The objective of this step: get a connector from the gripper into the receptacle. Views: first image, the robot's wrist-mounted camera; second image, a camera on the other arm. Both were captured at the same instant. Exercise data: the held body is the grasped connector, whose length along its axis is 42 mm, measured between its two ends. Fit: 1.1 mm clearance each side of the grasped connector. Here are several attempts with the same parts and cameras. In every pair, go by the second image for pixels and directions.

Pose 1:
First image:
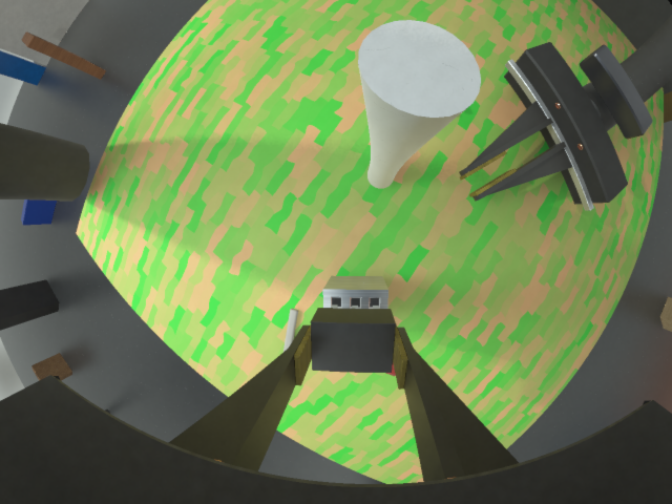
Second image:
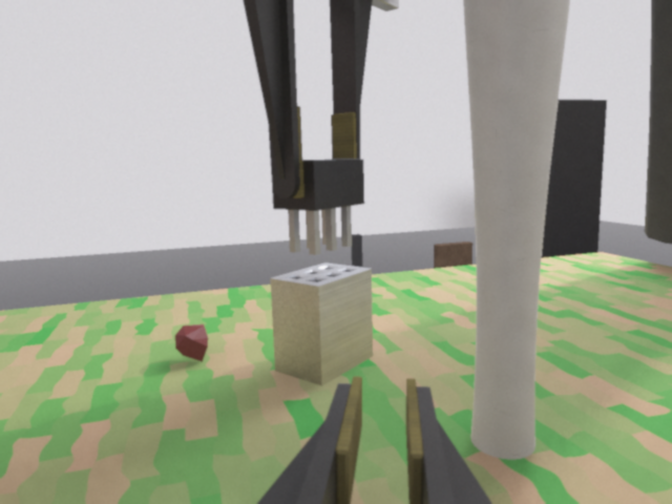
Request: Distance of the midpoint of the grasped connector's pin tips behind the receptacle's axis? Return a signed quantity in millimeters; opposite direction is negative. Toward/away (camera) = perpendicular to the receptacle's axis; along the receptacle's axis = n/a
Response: 0

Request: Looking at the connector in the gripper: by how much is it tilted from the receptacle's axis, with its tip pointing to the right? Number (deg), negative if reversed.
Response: 0.0

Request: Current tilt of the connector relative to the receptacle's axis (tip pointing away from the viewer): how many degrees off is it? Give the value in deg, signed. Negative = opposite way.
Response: 0.0

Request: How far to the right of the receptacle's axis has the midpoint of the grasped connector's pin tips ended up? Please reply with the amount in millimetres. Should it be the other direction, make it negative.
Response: 0

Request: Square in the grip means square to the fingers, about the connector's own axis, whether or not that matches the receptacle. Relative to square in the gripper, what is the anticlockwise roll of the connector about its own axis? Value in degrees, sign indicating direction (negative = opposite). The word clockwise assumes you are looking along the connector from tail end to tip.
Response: 0.0
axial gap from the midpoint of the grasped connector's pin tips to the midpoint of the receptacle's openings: 12 mm

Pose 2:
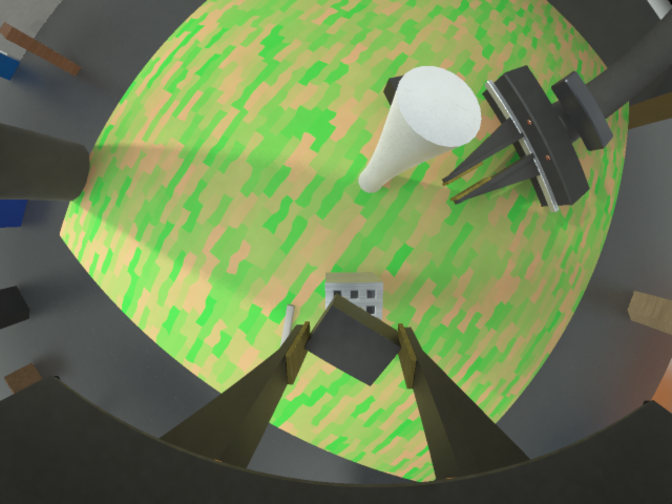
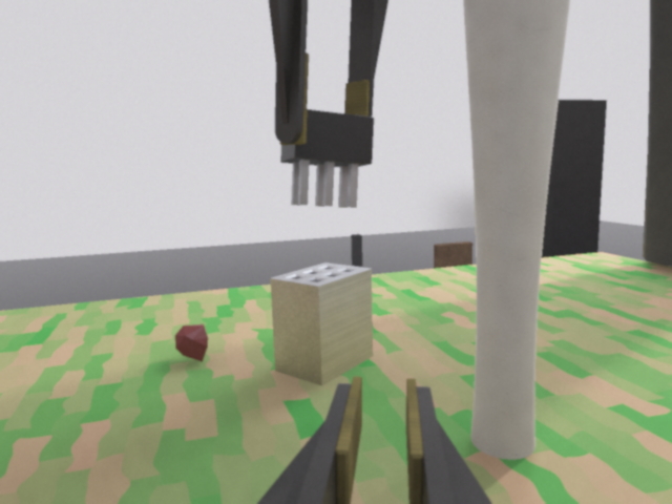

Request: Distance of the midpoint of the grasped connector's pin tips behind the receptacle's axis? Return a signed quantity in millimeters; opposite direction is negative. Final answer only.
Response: 2

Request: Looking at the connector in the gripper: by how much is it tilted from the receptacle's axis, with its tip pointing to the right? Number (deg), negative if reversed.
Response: -4.2

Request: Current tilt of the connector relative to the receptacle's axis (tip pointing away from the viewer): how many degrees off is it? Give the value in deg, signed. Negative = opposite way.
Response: -6.0

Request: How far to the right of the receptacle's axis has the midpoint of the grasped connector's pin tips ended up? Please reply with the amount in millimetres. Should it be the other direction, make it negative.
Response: 2

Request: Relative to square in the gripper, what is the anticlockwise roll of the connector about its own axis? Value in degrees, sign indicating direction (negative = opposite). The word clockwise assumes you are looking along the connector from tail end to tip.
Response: -32.0
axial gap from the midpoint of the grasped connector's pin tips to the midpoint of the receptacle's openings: 32 mm

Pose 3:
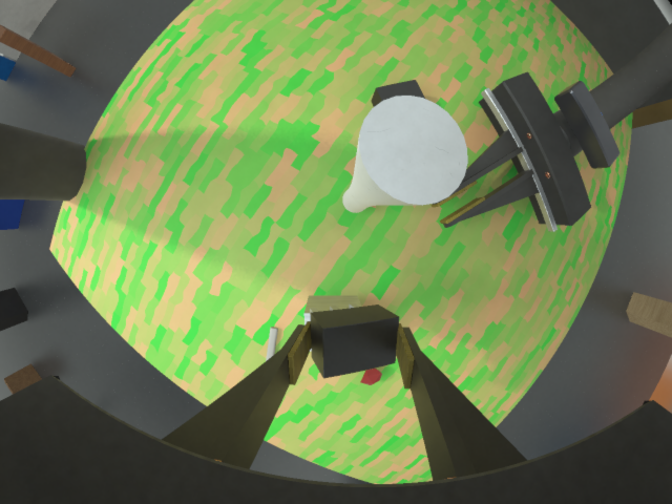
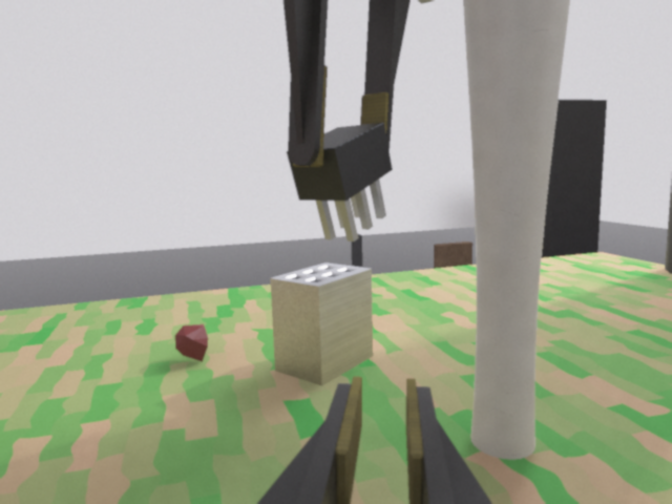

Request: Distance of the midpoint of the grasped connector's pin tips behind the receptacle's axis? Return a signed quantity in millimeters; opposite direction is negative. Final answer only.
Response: -10

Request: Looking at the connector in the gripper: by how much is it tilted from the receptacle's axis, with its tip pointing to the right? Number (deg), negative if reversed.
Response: 11.0

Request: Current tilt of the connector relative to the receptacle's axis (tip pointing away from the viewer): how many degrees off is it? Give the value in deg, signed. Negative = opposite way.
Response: 13.7

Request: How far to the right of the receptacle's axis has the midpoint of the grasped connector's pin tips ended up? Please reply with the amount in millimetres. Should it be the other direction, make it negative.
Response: 16

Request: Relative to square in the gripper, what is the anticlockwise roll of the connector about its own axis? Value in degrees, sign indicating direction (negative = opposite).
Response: -0.2
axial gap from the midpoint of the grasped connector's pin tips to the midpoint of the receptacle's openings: 23 mm

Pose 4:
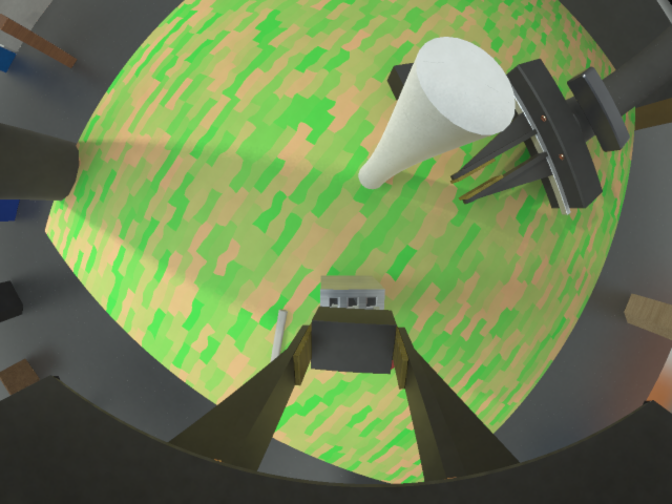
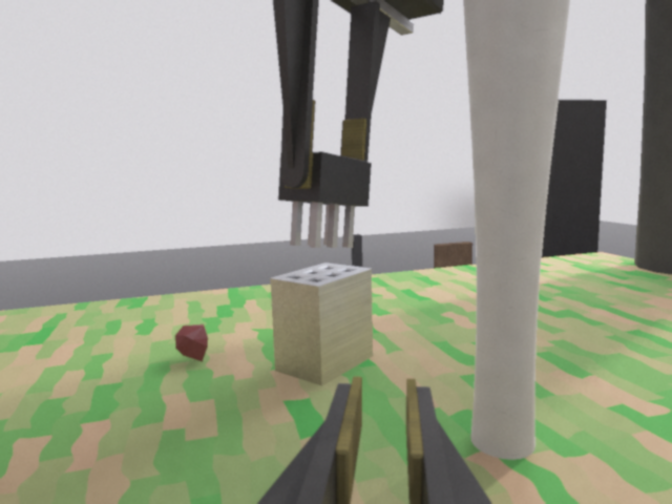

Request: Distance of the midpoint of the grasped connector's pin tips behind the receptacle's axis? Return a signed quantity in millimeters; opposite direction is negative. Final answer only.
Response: 0

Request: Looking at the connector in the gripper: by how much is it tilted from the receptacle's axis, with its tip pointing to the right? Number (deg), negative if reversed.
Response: -5.4

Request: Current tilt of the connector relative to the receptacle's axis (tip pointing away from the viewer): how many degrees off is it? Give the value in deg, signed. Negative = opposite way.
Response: -6.2

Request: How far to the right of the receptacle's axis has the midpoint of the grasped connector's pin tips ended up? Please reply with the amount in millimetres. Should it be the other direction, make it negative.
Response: 0

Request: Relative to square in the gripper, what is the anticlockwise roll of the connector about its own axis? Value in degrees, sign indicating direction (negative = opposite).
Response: -2.3
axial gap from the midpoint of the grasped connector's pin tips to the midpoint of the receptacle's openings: 13 mm

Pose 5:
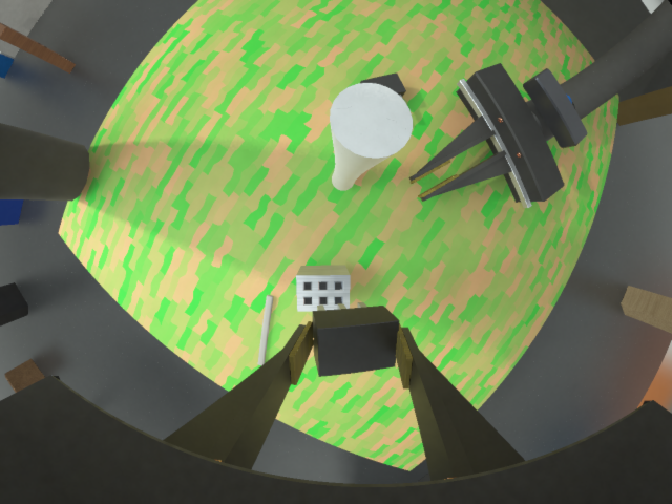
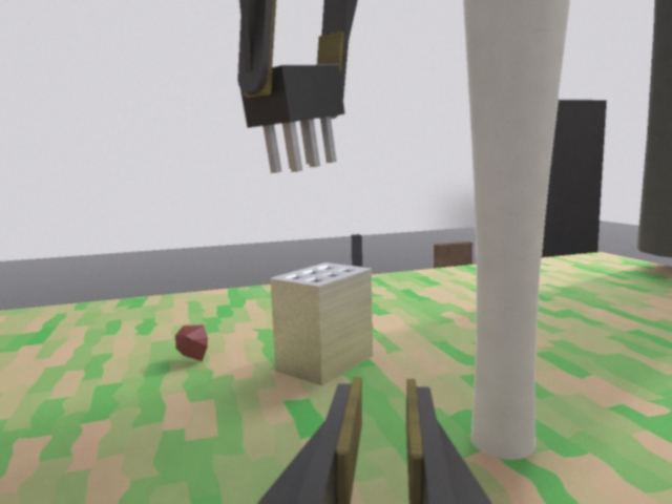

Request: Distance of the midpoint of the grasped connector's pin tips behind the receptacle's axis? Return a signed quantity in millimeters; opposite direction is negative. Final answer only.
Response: -8

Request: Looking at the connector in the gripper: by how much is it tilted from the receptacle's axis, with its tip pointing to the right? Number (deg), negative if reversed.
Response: 6.4

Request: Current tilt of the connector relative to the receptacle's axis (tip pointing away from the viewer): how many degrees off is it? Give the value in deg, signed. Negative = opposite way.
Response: 5.4

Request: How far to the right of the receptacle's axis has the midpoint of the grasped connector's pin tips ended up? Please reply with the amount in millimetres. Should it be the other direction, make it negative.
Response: -6

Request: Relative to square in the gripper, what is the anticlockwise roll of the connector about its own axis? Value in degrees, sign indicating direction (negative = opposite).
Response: -0.1
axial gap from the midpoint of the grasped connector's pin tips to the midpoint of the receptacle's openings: 50 mm

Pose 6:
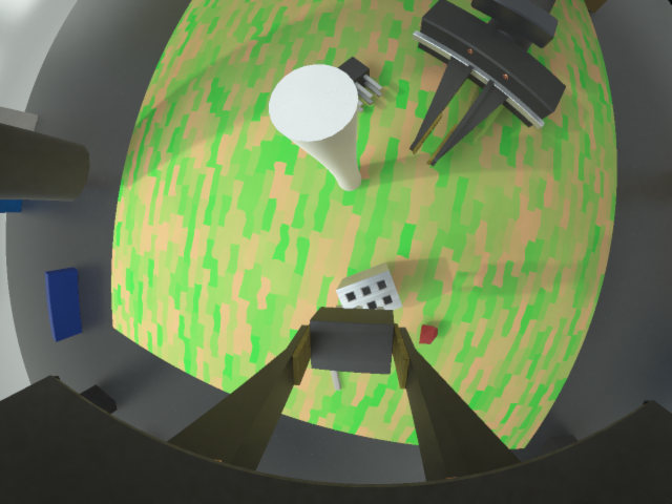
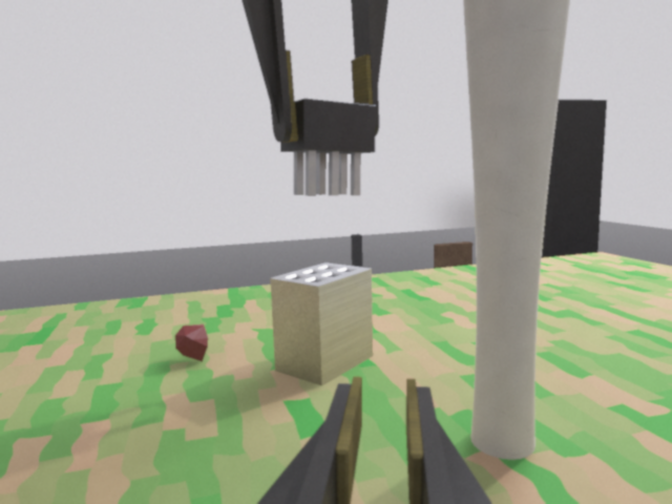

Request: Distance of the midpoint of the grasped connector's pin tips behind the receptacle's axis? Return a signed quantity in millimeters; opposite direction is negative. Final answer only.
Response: 5

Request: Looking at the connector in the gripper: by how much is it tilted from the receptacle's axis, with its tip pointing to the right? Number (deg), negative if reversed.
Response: -2.3

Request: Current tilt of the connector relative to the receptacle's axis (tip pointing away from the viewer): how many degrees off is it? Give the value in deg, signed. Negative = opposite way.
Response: -1.5

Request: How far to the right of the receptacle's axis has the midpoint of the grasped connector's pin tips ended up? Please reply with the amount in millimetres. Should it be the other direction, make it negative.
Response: 3

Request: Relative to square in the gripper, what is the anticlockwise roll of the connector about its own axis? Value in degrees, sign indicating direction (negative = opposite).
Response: 0.0
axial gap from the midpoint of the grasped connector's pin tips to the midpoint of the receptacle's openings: 37 mm
